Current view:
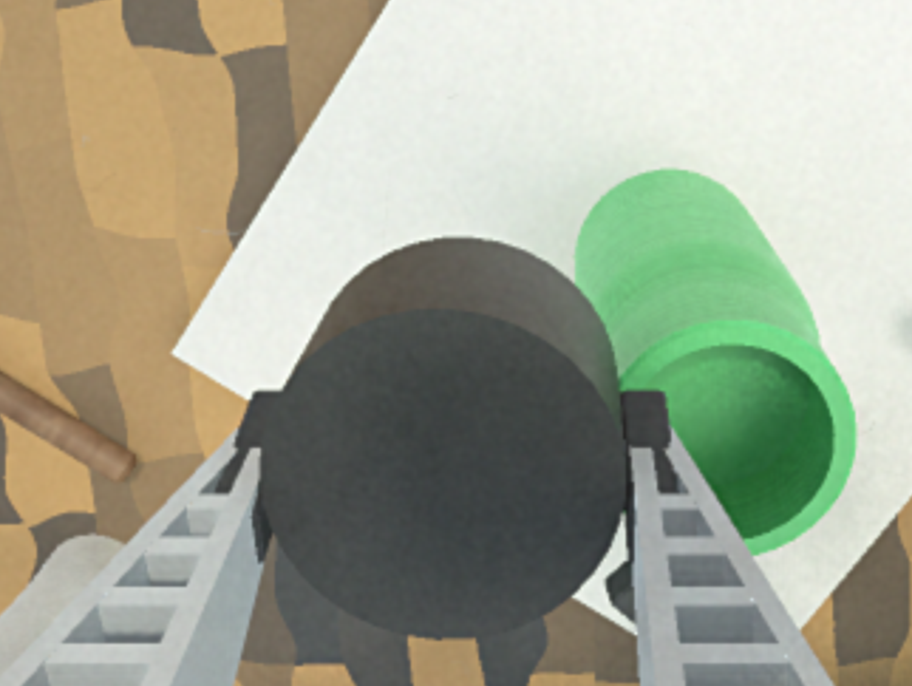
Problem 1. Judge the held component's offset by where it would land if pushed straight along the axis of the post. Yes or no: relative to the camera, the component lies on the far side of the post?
No
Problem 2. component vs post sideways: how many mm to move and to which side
33.7 mm, right
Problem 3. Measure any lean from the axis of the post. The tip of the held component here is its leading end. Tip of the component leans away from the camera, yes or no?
No
